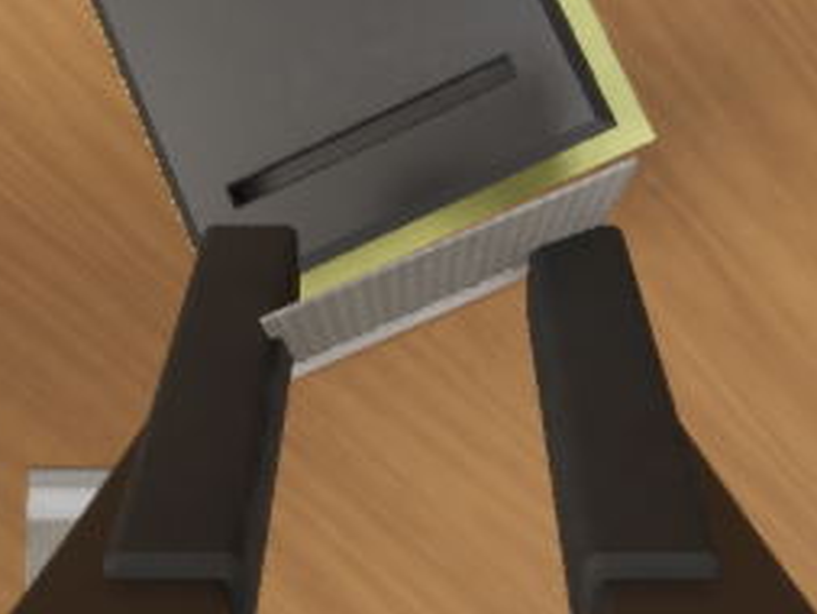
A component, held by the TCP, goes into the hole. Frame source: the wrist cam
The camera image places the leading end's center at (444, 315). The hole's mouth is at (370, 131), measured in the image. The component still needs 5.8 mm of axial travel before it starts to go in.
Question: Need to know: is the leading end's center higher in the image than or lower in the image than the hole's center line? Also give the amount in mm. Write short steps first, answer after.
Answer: Leading end at (444, 315), hole at (370, 131)
Gap along the axis ≈ 5.8 mm
Pushed straight in, it lands at (451, 306)
Its miss has a component of 173.6 px toward the bottom of the picture
Scale that way ≈ 11.27 px/mm
Offset = 173.6 / 11.27 = 15.4 mm
Answer: lower, 15.4 mm
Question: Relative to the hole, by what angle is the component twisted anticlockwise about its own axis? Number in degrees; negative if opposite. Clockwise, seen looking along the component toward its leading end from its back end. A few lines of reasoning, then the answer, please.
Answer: Across its leading end, its midline runs from (301, 378) to (581, 254)
Matched to the hole, that would run from (302, 379) to (581, 253)
So it's rolled about 0°
Answer: 0
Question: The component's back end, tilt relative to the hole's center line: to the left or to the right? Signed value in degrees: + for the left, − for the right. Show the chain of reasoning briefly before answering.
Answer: Leading end at (444, 315)
30 mm back along its center line: (452, 239)
If it were straight, that would be at (388, 382)
The difference has a component of 61.3 px to the right
At about 15.09 px/mm, that's 61.3 / 15.09 = 4.1 mm
Its back end leans asin(4.1 / 30) = 8° that way, so its leading end points to the left
Answer: -8
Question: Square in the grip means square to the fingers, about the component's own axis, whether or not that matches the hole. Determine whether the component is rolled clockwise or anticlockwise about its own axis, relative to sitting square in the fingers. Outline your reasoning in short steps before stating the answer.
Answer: Across its leading end, its midline runs from (301, 378) to (581, 254)
Square in the fingers, that would run from (291, 315) to (596, 315)
So it's rolled about 23° anticlockwise
Answer: anticlockwise
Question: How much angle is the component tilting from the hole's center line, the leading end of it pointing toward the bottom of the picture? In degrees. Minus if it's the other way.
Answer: 17
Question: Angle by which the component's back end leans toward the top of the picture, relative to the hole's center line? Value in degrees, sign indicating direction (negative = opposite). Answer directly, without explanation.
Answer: 17
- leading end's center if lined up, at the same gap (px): (359, 132)
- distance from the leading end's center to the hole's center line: 17.1 mm
